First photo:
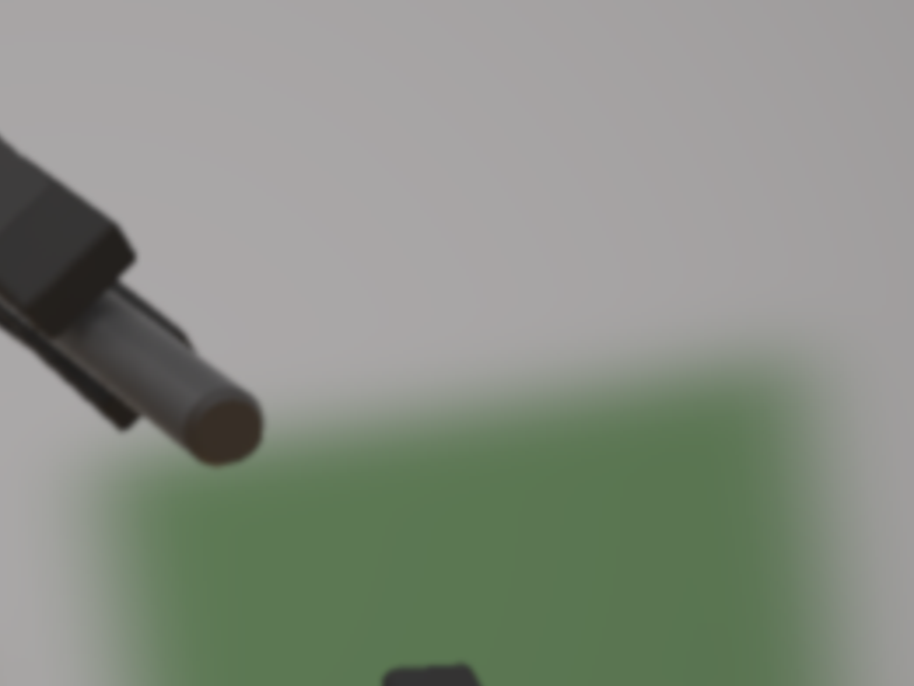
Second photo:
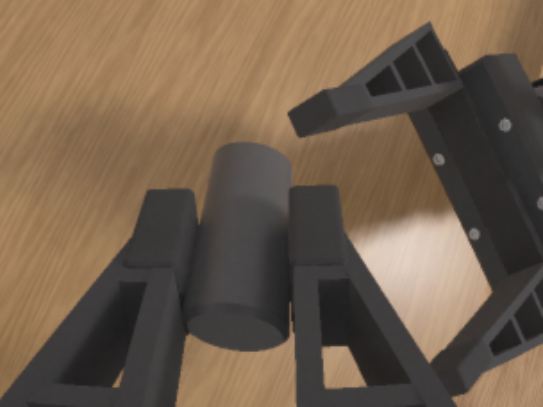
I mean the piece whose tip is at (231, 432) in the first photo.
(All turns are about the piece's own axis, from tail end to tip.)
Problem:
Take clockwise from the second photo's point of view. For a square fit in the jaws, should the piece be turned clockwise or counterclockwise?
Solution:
counterclockwise

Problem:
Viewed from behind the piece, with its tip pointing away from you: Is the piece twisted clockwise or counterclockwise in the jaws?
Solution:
clockwise

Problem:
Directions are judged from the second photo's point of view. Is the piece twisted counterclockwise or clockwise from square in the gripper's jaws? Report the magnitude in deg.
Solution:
clockwise, 14 degrees
